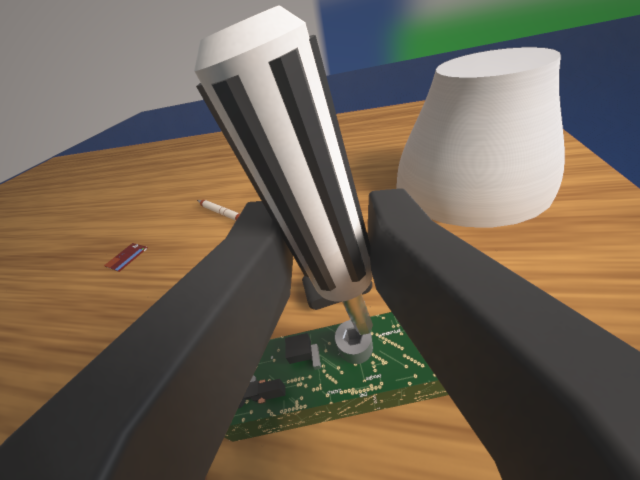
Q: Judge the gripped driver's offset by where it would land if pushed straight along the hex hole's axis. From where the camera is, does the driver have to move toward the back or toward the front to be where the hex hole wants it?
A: back

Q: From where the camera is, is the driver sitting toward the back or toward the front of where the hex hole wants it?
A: front

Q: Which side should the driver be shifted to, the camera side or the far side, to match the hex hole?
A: The far side, 1.8 mm.

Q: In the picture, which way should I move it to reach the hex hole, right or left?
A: left

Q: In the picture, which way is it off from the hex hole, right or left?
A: right

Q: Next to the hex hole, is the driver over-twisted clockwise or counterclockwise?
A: clockwise

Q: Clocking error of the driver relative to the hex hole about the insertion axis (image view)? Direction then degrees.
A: CW 5.6 deg

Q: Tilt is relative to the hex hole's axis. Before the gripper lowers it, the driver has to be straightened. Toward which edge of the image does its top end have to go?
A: Right

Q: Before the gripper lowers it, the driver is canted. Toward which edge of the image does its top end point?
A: Left
